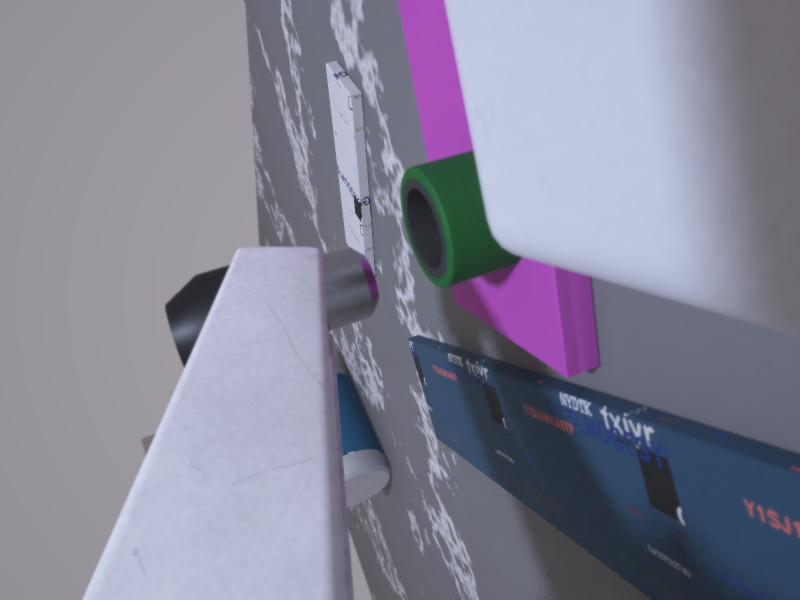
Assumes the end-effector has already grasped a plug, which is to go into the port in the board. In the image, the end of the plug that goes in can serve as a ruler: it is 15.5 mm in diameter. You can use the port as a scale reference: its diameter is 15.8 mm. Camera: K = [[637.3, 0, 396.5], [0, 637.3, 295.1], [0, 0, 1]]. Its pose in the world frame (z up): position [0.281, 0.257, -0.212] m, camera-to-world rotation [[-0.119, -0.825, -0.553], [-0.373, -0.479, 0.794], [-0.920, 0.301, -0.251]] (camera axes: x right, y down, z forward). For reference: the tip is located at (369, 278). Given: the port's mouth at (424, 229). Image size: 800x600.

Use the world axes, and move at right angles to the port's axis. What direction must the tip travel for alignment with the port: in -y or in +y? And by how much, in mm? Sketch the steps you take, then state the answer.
Move down in the image ≈ -6.2 mm, along [-0.85, -0.52, 0.00]
Move away from the camera ≈ -16.1 mm, along [-0.52, 0.85, 0.00]
y: -6.2 × -0.52 + -16.1 × 0.85 = -10.5 mm
Final answer: 10.5 mm -y

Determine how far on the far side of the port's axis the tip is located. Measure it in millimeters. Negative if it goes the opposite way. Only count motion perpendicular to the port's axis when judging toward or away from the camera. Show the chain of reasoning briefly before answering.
Tip at (369, 278), port at (424, 229)
Gap along the axis ≈ 9.3 mm
Pushed straight in, it lands at (409, 266)
Its miss has a component of 24.2 px away from the camera
Scale that way ≈ 1.5 px/mm
Offset = 24.2 / 1.5 = 16.1 mm
Final answer: +16.1

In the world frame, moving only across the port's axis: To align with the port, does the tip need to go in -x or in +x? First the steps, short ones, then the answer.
Move down in the image ≈ -6.2 mm, along [-0.85, -0.52, 0.00]
Move away from the camera ≈ -16.1 mm, along [-0.52, 0.85, 0.00]
x: -6.2 × -0.85 + -16.1 × -0.52 = 13.6 mm
Final answer: +x

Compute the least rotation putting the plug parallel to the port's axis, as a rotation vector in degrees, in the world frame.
[0, 0, 0]

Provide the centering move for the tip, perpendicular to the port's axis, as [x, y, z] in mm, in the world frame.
[13.6, -10.6, 0.0]

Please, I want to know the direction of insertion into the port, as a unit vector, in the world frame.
[0.00, 0.00, -1.00]

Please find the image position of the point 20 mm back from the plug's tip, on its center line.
(276, 308)

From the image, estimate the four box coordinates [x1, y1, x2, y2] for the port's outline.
[407, 188, 442, 269]

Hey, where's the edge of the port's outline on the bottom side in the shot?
(436, 269)

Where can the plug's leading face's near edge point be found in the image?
(375, 277)

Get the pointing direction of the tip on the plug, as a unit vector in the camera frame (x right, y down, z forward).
[0.92, -0.30, 0.25]

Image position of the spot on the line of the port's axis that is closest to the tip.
(378, 243)

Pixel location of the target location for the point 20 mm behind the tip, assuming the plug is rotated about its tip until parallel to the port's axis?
(276, 308)
